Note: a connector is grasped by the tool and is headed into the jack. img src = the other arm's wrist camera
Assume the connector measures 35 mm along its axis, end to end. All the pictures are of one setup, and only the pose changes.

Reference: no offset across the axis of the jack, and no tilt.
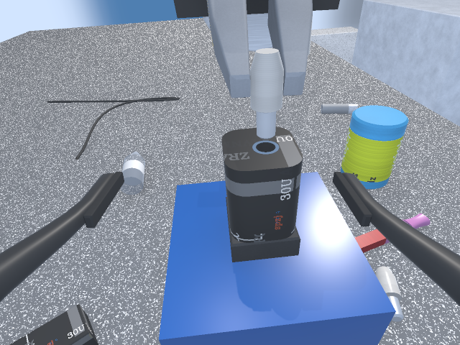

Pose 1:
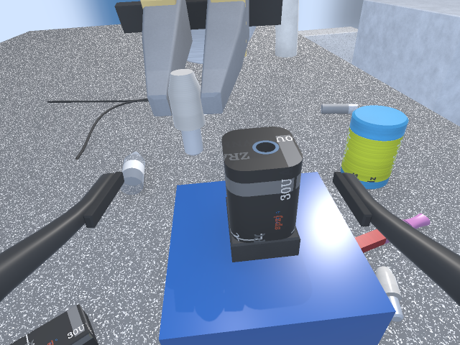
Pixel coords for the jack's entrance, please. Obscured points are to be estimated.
[265, 147]
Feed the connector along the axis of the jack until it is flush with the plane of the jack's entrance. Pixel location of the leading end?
[194, 152]
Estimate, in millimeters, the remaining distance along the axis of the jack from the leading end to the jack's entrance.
0.1 mm

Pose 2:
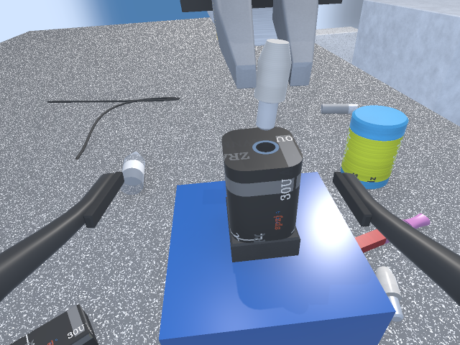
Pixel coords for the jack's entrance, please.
[265, 147]
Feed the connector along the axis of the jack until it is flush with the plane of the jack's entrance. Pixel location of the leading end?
[264, 143]
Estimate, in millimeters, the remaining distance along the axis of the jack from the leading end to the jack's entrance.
8.2 mm

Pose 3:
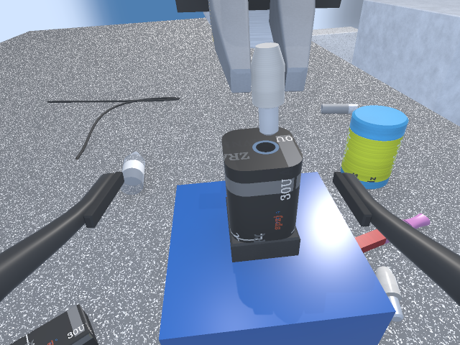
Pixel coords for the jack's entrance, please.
[265, 147]
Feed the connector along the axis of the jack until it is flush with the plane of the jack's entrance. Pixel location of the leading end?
[268, 147]
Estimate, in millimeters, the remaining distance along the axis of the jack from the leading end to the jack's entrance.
7.6 mm

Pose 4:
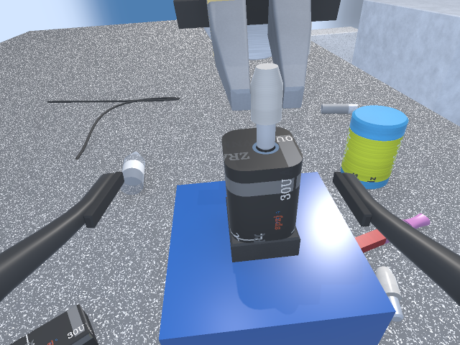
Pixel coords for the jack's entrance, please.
[265, 147]
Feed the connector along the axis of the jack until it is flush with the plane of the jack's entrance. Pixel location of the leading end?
[265, 147]
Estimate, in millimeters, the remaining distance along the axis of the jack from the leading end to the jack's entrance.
0.2 mm

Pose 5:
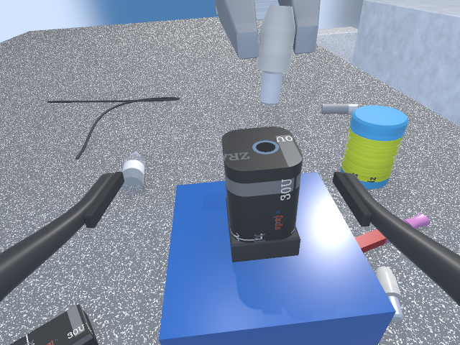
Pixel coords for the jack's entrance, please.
[265, 147]
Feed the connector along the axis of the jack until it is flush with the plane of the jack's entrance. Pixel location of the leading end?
[267, 143]
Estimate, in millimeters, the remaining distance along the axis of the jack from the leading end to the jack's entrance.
19.5 mm

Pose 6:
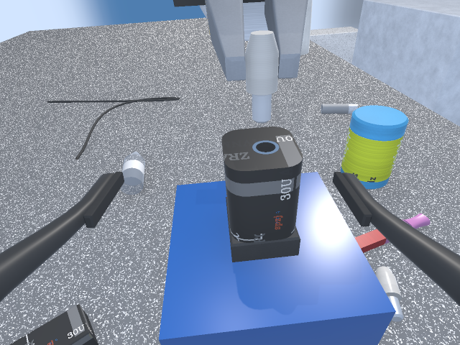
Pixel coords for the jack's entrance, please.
[265, 147]
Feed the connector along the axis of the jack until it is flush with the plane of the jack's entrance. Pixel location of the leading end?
[261, 142]
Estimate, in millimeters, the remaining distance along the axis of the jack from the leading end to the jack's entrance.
11.0 mm

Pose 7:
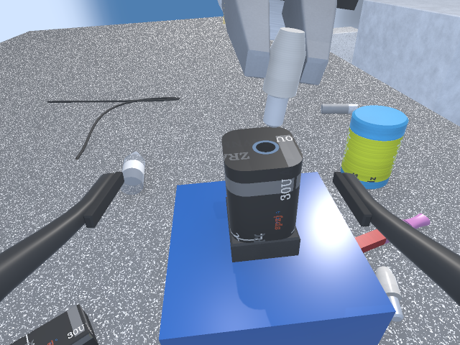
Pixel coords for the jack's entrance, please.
[265, 147]
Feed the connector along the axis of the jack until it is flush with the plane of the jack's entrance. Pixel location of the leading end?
[271, 151]
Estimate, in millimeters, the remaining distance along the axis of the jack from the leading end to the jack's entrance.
13.3 mm
